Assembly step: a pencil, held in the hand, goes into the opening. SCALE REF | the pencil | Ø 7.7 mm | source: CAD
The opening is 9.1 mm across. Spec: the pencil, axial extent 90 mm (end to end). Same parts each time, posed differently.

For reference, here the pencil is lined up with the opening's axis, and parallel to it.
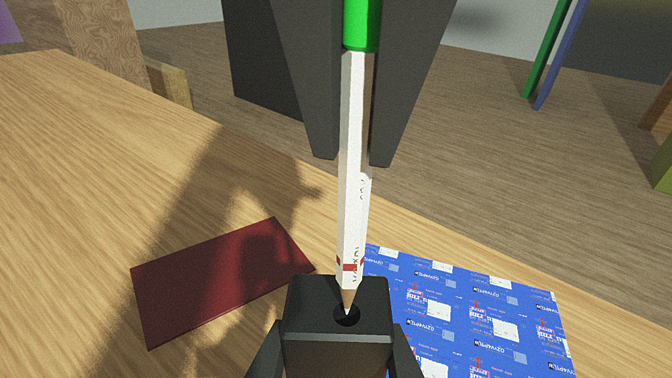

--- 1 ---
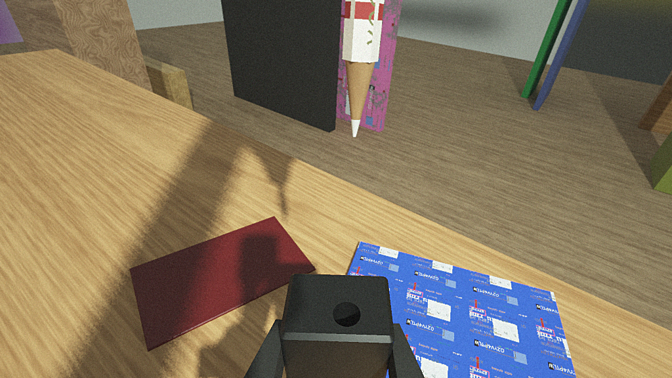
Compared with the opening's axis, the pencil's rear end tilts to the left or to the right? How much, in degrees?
1° right
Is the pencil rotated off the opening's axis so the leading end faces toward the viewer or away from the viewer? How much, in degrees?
8° toward
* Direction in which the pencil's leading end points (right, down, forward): [-0.06, 0.88, 0.47]

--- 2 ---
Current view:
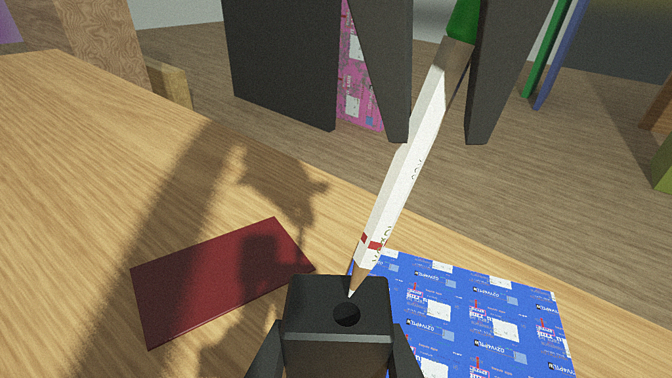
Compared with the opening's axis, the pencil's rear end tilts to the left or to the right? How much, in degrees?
14° right
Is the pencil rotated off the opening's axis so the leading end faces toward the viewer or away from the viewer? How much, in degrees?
5° toward
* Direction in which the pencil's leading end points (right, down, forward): [-0.27, 0.81, 0.51]
